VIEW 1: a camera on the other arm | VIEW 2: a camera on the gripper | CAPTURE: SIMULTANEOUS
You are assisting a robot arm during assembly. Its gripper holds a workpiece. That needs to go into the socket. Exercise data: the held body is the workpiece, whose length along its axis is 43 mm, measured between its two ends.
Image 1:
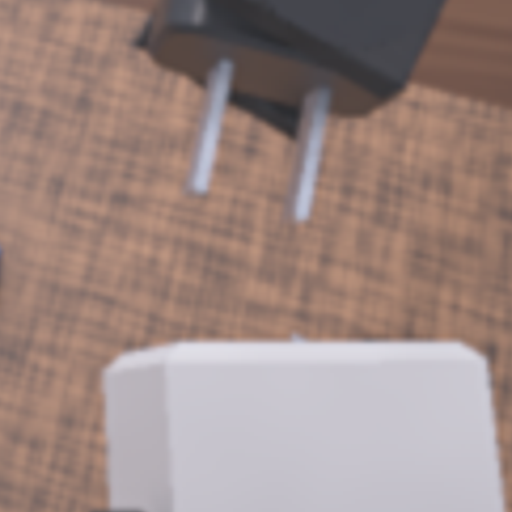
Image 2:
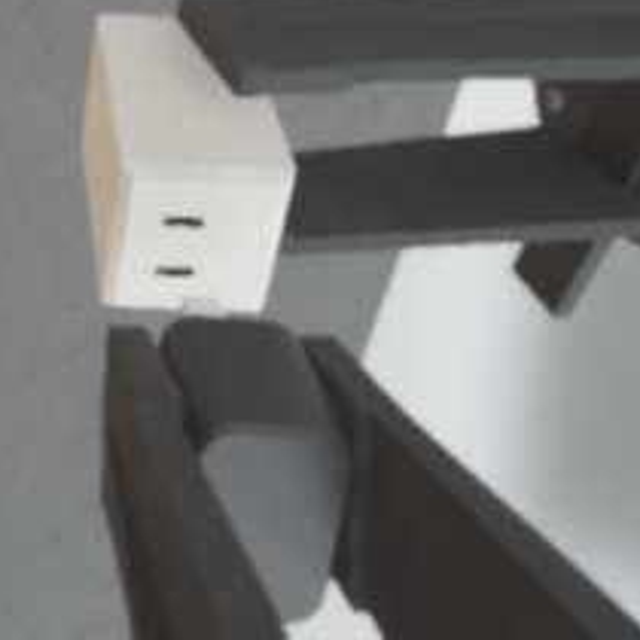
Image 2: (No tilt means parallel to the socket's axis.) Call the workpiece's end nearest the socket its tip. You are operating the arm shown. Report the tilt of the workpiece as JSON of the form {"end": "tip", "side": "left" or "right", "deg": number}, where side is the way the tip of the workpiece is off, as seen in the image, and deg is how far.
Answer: {"end": "tip", "side": "left", "deg": 4.7}
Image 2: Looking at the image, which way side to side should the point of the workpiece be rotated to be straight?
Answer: Right
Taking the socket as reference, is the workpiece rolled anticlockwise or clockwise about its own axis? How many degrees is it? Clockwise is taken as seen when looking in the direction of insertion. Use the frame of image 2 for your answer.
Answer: Clockwise, 3.5 deg
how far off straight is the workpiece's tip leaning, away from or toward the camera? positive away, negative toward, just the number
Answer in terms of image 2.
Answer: +15.1°
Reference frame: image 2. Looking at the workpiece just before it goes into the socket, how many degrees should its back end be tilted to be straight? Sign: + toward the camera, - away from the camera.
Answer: -15.1°
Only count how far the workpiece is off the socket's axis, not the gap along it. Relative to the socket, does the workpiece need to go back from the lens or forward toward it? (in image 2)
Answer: Forward toward the lens, 1.9 mm.
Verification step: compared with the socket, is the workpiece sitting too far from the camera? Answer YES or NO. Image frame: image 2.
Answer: YES
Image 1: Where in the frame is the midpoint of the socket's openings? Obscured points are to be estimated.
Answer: (270, 350)
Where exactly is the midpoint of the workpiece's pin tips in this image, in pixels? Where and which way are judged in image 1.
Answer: (243, 209)
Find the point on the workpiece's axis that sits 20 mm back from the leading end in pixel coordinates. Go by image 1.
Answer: (274, 58)
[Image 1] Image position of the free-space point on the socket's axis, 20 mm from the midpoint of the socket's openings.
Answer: (257, 185)
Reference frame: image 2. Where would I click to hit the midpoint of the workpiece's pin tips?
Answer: (193, 332)
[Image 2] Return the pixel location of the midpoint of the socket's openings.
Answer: (178, 247)
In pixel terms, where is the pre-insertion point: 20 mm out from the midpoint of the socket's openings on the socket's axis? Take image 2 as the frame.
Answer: (198, 339)
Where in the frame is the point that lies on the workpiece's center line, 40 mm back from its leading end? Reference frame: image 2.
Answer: (257, 516)
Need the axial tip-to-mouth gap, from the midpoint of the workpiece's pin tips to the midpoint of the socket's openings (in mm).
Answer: 17.0 mm
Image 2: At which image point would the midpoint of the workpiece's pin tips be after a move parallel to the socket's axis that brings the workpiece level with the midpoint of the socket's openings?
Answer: (177, 255)
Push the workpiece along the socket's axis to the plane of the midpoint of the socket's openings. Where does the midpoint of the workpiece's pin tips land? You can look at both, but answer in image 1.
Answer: (254, 350)
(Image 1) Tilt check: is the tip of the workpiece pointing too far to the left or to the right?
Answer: left
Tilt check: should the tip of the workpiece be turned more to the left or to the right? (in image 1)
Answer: right
